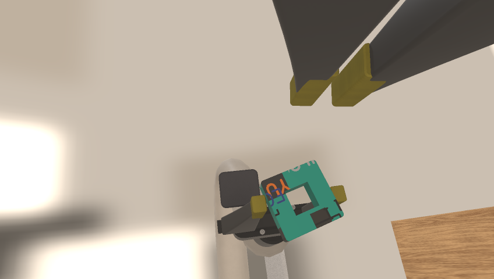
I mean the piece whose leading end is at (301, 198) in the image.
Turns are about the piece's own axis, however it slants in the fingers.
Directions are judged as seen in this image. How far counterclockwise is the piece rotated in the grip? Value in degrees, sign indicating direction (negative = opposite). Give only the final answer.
16
